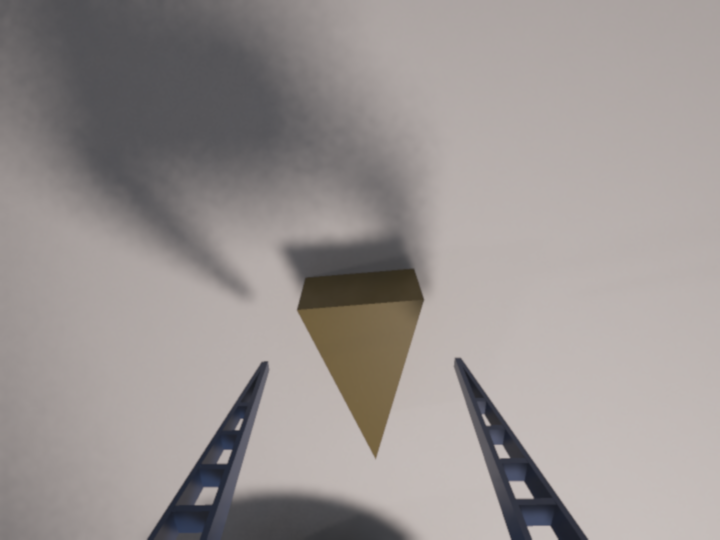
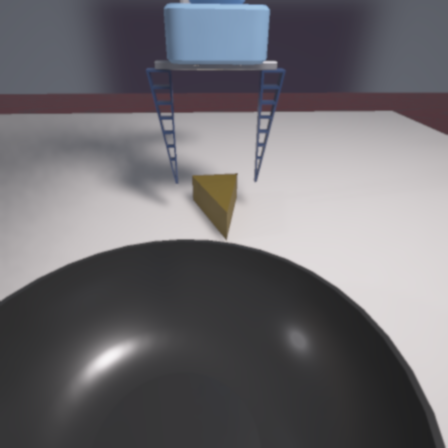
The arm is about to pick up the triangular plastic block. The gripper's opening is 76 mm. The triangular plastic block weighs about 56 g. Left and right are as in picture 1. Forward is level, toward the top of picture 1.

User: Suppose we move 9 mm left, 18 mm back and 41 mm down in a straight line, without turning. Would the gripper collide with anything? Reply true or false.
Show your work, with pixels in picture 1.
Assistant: Path of the gripper's tip: [361, 363] to [343, 342]
Height above the table: 32 mm to -9 mm
After 37 mm, a finger hits the table at [421, 349].
Answer: true
